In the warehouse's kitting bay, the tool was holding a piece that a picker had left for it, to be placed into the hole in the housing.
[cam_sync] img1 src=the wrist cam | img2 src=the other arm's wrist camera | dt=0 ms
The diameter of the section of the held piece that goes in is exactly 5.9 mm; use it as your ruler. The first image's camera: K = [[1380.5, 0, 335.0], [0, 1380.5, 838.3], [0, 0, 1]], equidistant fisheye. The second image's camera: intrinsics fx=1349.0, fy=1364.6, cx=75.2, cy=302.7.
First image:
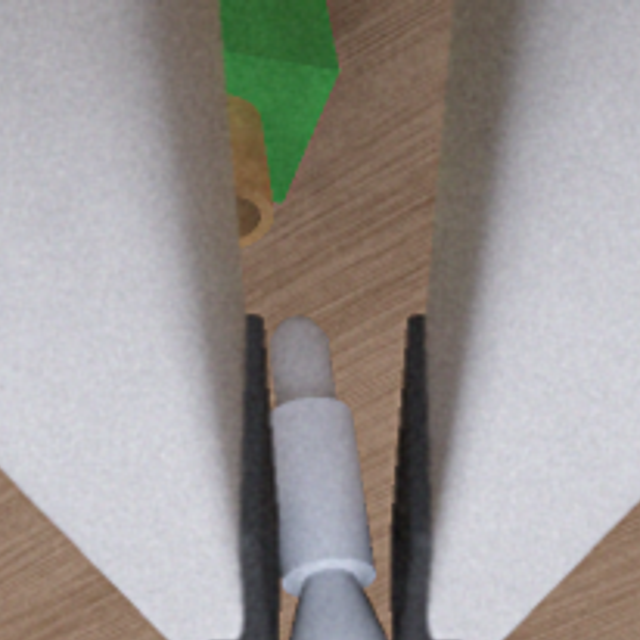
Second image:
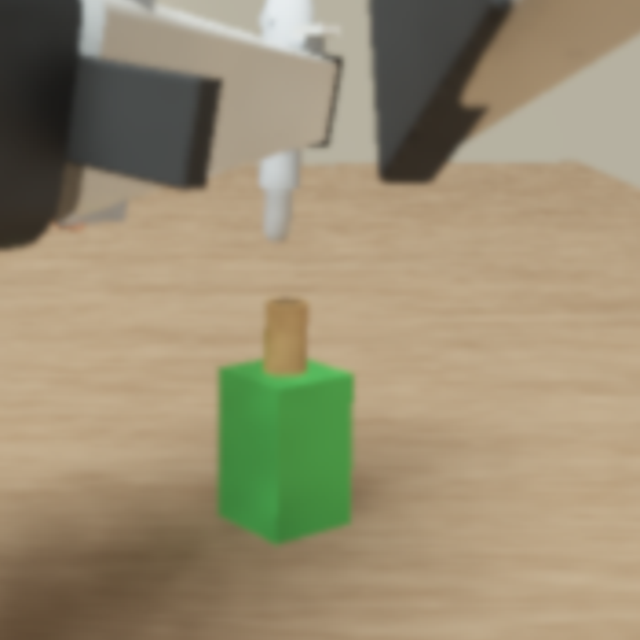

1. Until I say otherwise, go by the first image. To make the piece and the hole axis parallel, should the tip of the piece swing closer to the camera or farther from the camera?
Farther
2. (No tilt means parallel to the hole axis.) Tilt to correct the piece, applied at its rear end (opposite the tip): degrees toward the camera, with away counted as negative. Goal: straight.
5°
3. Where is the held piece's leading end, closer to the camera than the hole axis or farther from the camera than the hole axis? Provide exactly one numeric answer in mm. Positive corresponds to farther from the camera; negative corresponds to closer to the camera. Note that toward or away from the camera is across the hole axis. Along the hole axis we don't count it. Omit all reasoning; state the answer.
+4.8
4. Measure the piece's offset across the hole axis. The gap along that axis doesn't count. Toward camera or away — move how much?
4.8 mm toward the camera.
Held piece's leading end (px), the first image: (296, 327)
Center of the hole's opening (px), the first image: (228, 218)
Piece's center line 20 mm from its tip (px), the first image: (319, 500)
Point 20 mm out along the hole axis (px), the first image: (244, 367)
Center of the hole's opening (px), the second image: (286, 301)
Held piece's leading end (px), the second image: (276, 240)
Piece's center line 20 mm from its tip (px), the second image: (281, 145)
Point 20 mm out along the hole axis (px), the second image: (288, 206)
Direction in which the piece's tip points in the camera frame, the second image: [-0.03, 0.99, 0.16]
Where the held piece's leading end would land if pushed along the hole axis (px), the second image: (275, 294)
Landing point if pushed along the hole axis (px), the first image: (285, 244)
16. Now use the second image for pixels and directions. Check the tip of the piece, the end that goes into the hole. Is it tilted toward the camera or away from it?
Toward the camera
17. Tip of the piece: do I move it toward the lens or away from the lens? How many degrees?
Away from the lens, 4°
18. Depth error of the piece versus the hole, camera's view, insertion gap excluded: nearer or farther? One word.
farther
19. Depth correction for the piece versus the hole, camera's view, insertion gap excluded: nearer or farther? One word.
nearer
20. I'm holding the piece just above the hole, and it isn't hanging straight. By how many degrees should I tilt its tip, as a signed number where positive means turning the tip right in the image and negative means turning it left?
2°
